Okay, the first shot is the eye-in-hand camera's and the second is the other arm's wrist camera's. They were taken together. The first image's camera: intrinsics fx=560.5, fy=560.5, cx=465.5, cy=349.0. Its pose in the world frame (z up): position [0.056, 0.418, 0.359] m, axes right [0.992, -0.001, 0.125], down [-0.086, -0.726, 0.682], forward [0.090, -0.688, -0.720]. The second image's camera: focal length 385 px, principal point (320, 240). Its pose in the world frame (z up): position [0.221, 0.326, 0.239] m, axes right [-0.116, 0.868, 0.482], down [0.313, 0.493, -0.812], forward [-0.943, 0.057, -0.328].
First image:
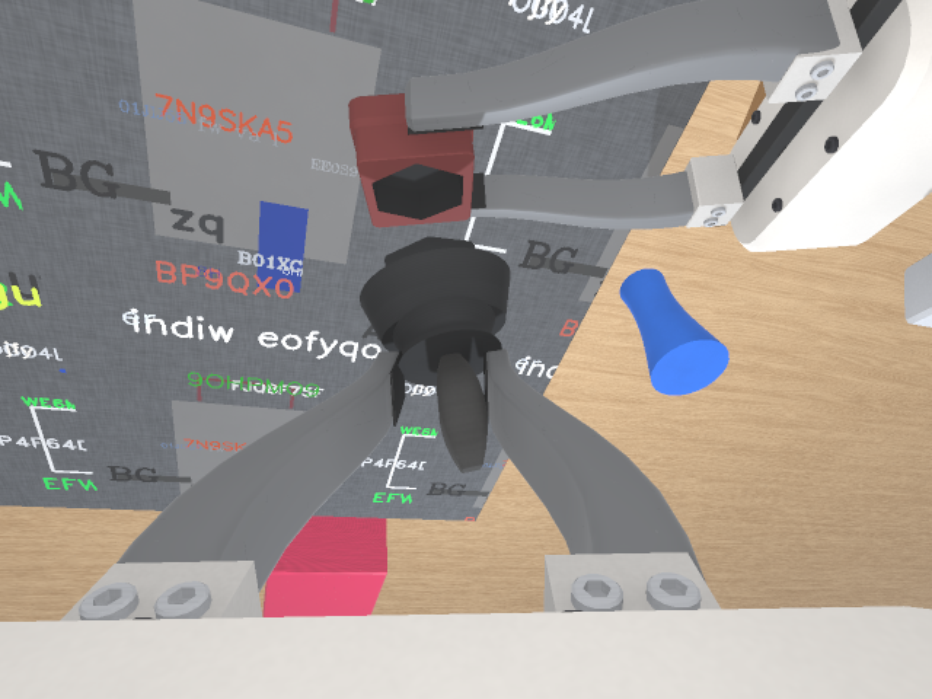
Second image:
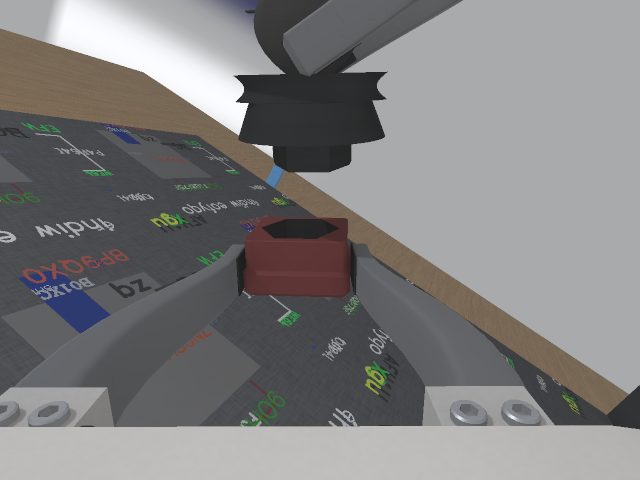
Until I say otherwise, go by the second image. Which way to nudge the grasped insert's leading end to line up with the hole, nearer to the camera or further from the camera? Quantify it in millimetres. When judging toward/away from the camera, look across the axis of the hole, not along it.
2.0 mm further
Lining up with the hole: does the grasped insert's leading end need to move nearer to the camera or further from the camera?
further
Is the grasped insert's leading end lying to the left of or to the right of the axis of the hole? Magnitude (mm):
5.6 mm right
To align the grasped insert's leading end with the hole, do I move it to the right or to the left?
left
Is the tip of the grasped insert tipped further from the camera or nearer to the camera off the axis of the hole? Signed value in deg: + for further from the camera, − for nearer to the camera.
5
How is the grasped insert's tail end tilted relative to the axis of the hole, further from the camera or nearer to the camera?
nearer
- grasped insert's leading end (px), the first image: (429, 259)
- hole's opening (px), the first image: (419, 194)
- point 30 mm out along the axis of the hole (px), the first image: (427, 275)
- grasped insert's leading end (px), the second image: (312, 164)
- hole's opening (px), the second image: (300, 228)
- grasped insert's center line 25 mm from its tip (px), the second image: (310, 99)
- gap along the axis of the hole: 27.3 mm
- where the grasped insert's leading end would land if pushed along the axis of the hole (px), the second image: (313, 229)
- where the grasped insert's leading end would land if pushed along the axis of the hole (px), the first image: (422, 184)
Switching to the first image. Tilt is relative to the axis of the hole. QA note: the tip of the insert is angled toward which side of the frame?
Left
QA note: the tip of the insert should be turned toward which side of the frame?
Right
